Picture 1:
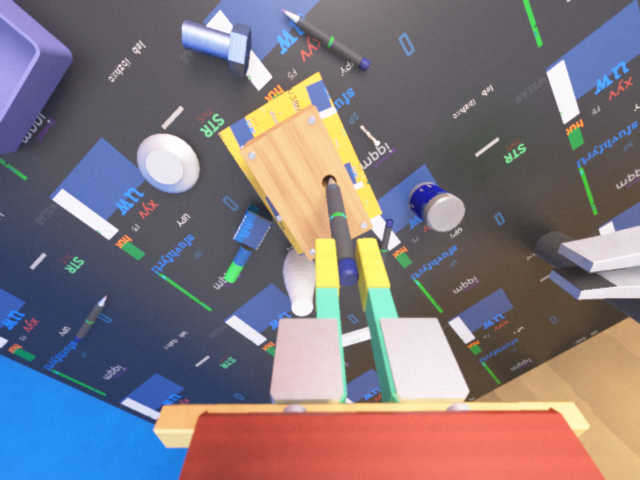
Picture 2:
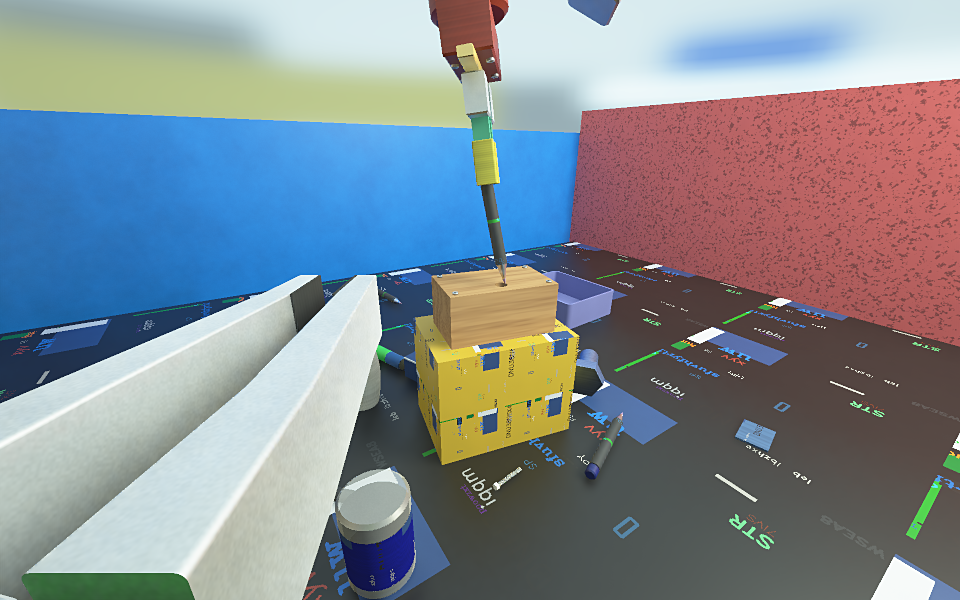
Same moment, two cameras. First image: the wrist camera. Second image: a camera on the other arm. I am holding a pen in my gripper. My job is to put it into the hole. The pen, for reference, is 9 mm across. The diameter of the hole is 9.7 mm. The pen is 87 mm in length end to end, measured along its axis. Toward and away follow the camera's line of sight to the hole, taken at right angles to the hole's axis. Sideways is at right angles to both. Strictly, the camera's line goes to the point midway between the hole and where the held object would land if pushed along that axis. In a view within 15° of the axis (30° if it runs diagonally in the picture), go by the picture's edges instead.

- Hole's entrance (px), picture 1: (329, 182)
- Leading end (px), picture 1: (330, 178)
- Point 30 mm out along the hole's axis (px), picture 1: (336, 196)
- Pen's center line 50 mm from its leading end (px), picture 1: (338, 224)
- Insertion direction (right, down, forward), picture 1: [-0.10, -0.46, 0.88]
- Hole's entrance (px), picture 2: (501, 284)
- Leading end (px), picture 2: (504, 283)
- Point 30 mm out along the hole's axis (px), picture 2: (502, 245)
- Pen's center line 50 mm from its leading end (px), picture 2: (492, 216)
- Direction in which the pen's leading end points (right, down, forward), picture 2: [0.19, 0.93, 0.30]
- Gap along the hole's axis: 1.6 mm
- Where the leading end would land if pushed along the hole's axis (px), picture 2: (504, 285)
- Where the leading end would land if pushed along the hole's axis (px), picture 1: (330, 177)
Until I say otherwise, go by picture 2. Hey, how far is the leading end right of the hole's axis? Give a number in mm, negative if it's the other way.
2.8
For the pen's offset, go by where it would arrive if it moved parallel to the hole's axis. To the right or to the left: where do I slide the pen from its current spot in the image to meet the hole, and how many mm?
To the left, 2.8 mm
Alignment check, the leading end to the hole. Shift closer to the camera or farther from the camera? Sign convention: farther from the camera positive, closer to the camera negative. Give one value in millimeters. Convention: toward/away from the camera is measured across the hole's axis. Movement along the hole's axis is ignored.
0.9
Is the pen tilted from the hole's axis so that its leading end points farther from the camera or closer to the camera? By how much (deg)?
Closer, 3.9°
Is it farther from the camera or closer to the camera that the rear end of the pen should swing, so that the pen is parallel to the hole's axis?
Closer
